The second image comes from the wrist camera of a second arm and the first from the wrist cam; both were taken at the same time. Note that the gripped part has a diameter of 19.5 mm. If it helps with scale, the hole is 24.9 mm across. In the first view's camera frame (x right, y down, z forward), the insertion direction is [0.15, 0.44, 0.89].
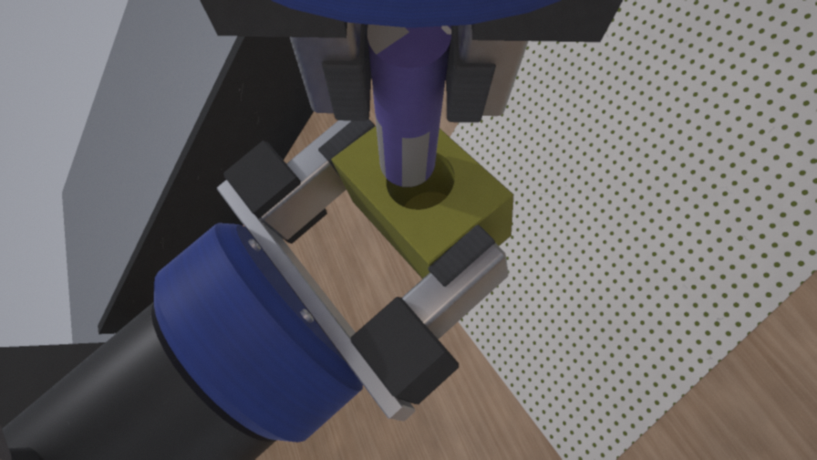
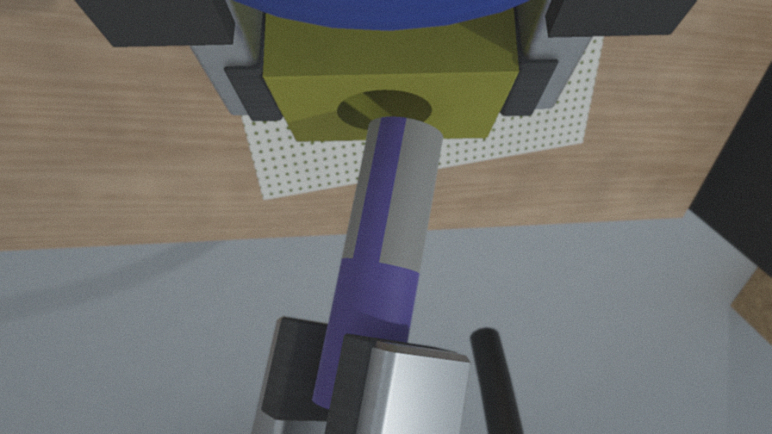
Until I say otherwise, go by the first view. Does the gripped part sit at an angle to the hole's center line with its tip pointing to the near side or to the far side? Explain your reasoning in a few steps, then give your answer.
Tip at [407, 161]
50 mm back along its center line: [408, 78]
If it were straight, that would be at [379, 59]
The difference has a component of 22.7 px to the near side
At about 2.83 px/mm, that's 22.7 / 2.83 = 8.0 mm
Its tail end leans asin(8.0 / 50) = 9° that way, so its tip points to the far side
Answer: far side
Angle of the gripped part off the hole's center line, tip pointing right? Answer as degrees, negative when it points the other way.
-7
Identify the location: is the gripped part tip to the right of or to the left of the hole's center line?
left
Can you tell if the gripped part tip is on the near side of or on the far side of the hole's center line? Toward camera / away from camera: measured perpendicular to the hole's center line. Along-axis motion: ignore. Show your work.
The first view: tip at [407, 161], hole at [420, 179]
The second view: tip at [405, 132], hole at [384, 112]
Let g be the gap along the axis, d the offset away from the first view's camera, and s the offset to the right in the first view
s ≈ -2.8 mm
In the first view it looks 7.1 mm out along the axis: 0.53 g + 0.85 d + 0.01 s = 7.1
In the second view it looks 5.2 mm out along the axis: 0.9 g + 0.19 d + 0.38 s = 5.2
Solving: g = 6.0 mm, d = 4.7 mm
Answer: far side
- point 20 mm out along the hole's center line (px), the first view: [412, 147]
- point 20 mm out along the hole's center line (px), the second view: [385, 185]
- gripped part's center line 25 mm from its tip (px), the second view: [388, 226]
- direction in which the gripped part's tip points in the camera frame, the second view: [0.18, -0.96, 0.20]
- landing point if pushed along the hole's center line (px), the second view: [405, 111]
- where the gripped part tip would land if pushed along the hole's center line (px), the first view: [409, 170]
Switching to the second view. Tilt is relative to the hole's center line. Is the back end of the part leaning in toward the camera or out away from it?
away
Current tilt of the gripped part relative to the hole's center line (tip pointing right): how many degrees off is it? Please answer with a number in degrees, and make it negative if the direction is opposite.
+11
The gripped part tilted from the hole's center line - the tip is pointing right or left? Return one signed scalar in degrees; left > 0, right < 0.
-11
